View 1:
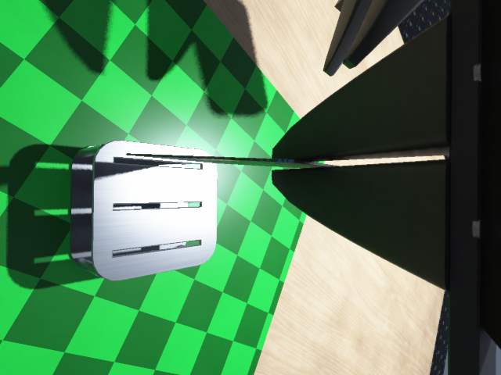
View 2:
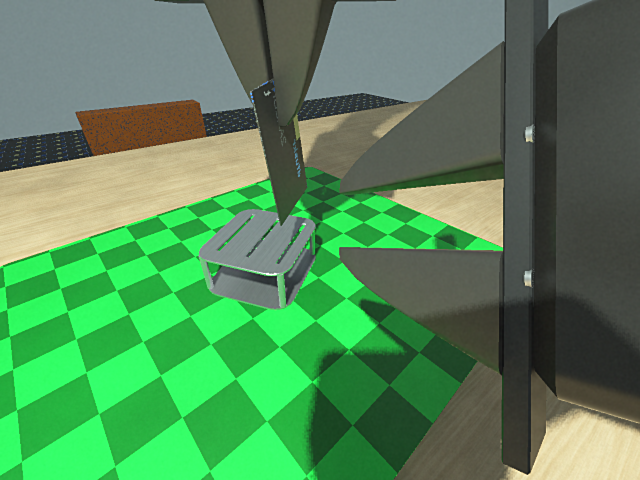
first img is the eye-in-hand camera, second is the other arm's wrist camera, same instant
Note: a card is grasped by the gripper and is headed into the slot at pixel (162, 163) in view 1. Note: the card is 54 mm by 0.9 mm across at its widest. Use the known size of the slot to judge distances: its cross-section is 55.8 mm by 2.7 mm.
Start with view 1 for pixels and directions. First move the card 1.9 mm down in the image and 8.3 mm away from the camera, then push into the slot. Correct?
Not yet. Tilt the card's rear end 6 deg up in the image and 5 deg towards the camera, pivoting on its tip. Then make that move, and guide it straight in.
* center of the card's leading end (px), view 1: (176, 158)
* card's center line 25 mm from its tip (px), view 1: (210, 160)
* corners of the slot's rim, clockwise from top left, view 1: (114, 157), (201, 164), (201, 168), (114, 162)
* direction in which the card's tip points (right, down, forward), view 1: [-0.77, -0.09, 0.63]
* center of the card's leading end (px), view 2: (295, 205)
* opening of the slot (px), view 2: (291, 241)
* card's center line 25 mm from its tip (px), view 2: (289, 175)
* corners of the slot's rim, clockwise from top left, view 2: (302, 223), (305, 224), (278, 263), (275, 262)
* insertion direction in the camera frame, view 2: [-0.01, 0.82, 0.58]
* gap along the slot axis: 28.2 mm
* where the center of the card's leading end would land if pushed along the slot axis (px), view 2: (296, 236)
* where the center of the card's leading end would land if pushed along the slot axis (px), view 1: (149, 161)
